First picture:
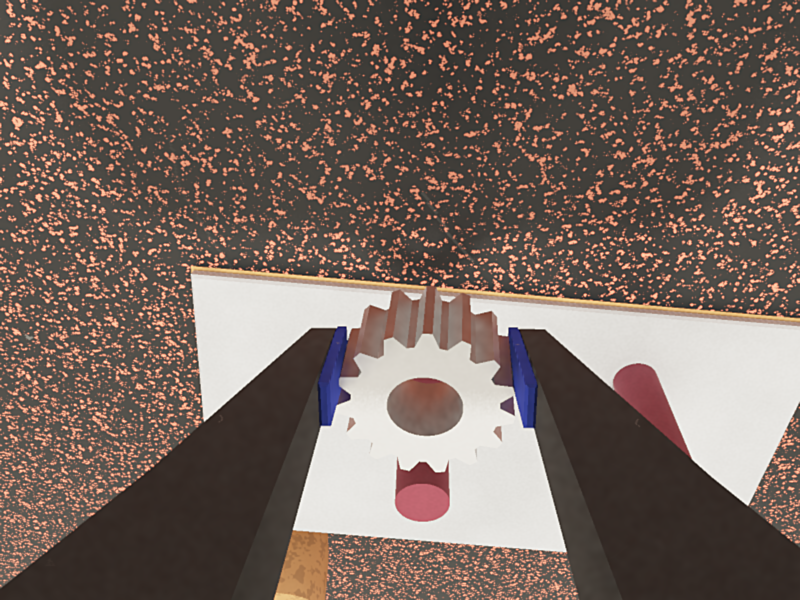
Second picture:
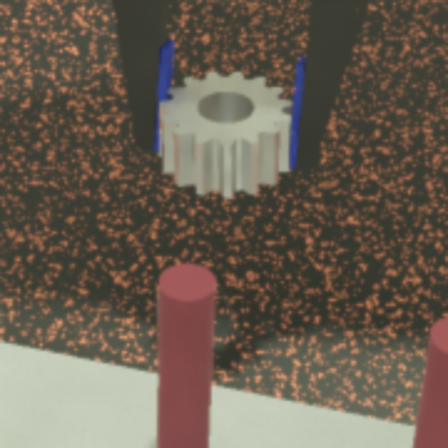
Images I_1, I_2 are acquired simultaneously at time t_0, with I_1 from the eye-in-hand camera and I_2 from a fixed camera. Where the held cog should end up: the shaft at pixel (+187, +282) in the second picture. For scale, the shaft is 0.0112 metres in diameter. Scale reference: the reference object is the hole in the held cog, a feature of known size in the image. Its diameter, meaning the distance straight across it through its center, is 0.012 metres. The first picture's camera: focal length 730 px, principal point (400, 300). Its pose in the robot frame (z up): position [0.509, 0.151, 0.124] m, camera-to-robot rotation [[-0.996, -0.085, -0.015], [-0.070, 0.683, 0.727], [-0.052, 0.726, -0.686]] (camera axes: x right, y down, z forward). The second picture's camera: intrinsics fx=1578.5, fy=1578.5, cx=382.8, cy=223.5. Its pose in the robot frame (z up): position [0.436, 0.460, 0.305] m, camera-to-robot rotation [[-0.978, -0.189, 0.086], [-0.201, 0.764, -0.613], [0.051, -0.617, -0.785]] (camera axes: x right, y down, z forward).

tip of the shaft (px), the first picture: (422, 503)
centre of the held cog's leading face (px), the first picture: (428, 356)
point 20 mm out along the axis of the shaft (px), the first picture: (421, 590)
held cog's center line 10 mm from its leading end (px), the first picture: (425, 394)
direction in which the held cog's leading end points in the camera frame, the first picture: [0.08, -0.54, 0.84]
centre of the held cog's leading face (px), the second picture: (226, 158)
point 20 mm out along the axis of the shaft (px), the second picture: (189, 201)
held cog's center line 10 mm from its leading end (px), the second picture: (226, 120)
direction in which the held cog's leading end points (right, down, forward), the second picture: [-0.05, 0.79, 0.61]
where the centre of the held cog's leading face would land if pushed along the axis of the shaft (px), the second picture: (226, 167)
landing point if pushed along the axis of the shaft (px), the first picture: (428, 347)
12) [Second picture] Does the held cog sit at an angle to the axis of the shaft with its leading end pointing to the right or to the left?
right
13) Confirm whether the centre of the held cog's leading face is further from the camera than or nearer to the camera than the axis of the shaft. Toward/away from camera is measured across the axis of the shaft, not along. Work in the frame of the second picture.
further
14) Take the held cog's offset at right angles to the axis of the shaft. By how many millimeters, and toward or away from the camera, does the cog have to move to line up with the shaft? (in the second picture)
38.3 mm toward the camera.
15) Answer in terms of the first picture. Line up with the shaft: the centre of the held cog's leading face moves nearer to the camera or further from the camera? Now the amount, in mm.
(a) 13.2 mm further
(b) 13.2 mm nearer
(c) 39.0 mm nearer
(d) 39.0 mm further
d
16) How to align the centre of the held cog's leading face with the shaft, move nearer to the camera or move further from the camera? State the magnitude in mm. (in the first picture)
further, 39.0 mm
